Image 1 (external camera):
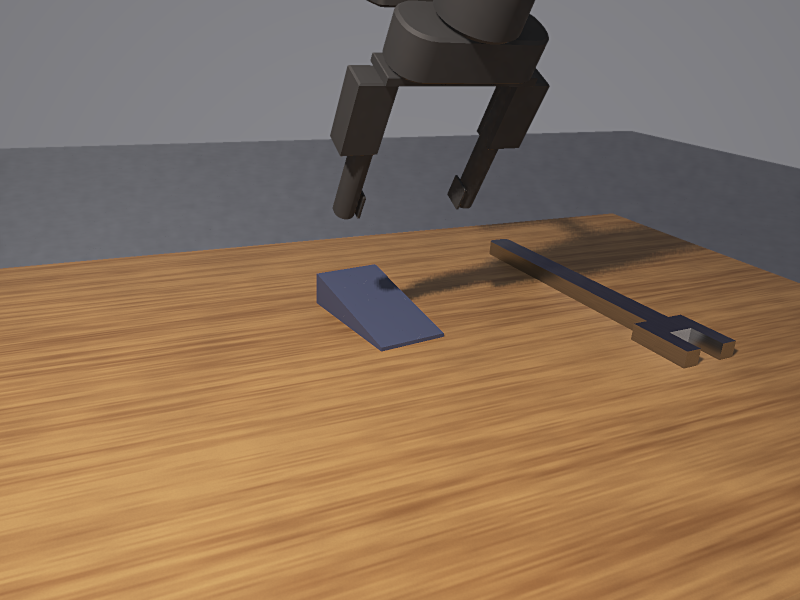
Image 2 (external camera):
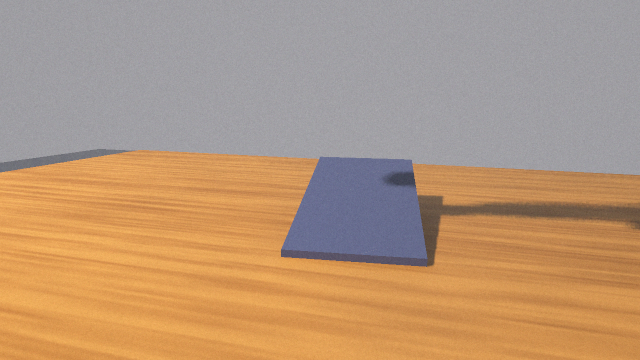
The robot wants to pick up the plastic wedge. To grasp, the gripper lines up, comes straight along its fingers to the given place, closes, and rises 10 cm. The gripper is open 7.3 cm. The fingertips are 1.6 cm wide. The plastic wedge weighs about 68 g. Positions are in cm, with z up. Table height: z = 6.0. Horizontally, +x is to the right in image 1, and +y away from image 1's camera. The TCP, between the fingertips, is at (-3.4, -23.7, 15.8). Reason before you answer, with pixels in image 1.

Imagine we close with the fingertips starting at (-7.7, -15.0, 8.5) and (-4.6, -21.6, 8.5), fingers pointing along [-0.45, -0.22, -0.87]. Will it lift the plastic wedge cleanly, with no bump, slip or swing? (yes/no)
Open fingertips: (347, 263) and (384, 294)
Their height above the table: 2.5 cm
Way in: clear.
The fingers overlap it by 0.4 cm from their tips.
They meet a corner or a slope.
That's too steep for friction to hold.
Answer: no
